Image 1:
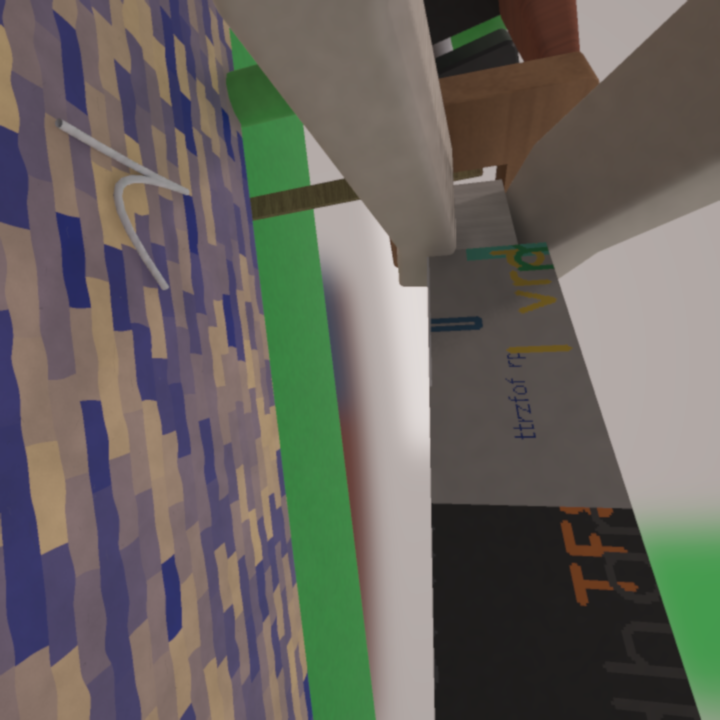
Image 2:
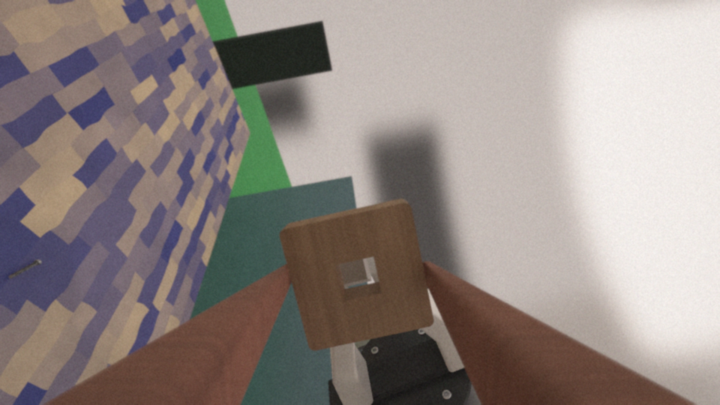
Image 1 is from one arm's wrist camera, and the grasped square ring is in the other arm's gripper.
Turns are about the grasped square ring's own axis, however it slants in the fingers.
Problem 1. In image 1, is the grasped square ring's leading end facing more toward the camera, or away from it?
toward
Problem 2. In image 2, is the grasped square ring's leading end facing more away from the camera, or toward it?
away
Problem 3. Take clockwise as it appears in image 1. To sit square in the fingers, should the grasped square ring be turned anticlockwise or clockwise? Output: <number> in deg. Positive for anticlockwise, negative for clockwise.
+12
